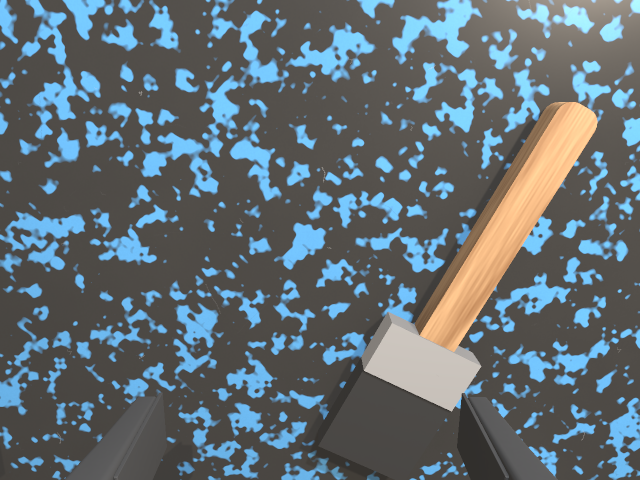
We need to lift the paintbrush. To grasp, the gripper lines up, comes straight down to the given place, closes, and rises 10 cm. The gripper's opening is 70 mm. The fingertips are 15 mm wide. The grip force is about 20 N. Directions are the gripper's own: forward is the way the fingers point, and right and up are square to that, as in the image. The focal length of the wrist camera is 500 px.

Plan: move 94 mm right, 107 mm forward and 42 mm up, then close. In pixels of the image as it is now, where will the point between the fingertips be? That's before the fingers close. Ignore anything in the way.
(534, 183)

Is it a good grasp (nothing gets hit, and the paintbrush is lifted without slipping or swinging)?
Yes

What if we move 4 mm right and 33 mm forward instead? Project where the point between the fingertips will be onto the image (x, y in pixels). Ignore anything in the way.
(327, 355)

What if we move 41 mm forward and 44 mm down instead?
(312, 459)
